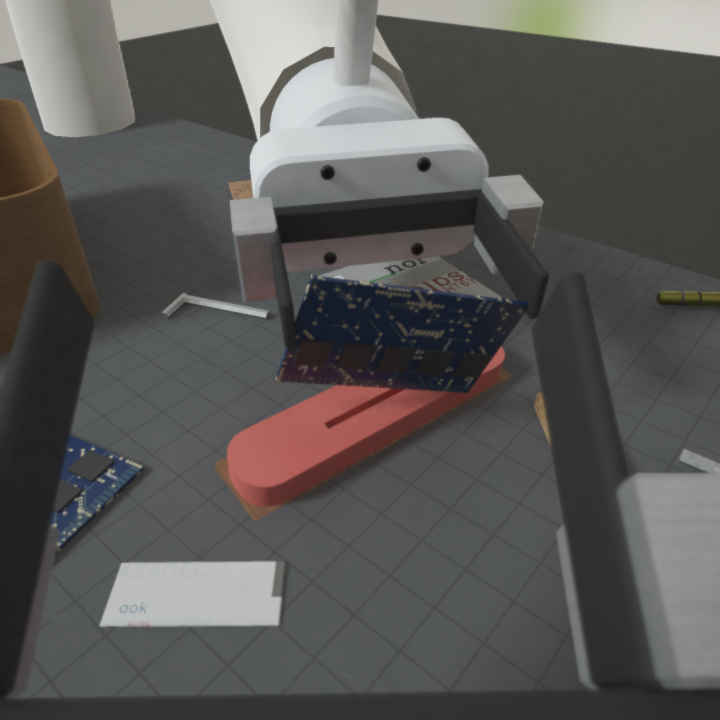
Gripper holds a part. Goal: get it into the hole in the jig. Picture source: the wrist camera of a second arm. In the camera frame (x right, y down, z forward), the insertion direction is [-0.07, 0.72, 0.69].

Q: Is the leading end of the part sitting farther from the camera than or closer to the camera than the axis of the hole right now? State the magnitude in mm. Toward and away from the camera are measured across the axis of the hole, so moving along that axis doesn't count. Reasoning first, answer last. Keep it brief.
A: Leading end at (376, 386), hole at (407, 384)
Gap along the axis ≈ 8.2 mm
Pushed straight in, it lands at (374, 402)
Its miss has a component of 22.8 px closer to the camera
Scale that way ≈ 2.04 px/mm
Offset = 22.8 / 2.04 = 11.2 mm
=> 11.2 mm closer

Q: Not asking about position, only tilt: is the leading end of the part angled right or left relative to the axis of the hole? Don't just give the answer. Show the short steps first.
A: Leading end at (376, 386)
30 mm back along its center line: (409, 326)
If it were straight, that would be at (385, 319)
The difference has a component of 24.3 px right
At about 3.25 px/mm, that's 24.3 / 3.25 = 7.5 mm
Its rear end leans asin(7.5 / 30) = 14° that way, so its leading end points left
=> Left

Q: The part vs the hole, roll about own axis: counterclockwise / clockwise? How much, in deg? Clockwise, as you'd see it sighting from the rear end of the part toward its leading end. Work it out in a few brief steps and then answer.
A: Across its leading end, its midline runs from (280, 380) to (463, 391)
Matched to the hole, that would run from (294, 417) to (445, 360)
So it's rolled about 25° clockwise
=> 25° clockwise

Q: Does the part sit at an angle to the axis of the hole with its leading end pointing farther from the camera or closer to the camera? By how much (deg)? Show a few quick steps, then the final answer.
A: If it were straight, the part would be seen about 44° from end-on
It's seen about 44° from end-on
Its rear end leans 44 - 44 = 0°
=> 0°
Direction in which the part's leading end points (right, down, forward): [-0.31, 0.64, 0.70]
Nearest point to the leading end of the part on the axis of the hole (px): (410, 368)
